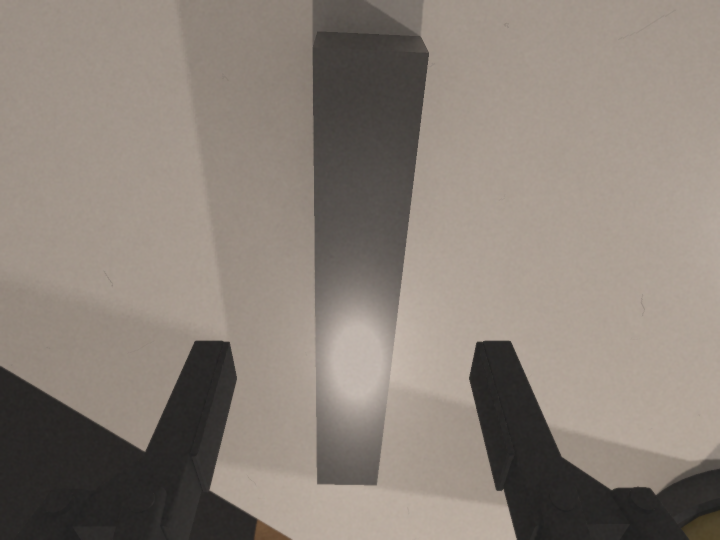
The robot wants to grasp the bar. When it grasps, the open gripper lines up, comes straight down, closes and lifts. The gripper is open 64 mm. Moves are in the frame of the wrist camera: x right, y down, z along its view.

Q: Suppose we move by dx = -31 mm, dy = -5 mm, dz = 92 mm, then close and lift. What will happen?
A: A finger hits the bar on the way in.

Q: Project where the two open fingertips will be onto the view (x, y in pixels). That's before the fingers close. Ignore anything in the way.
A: (217, 311) and (358, 311)

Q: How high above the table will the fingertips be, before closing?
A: 6 mm
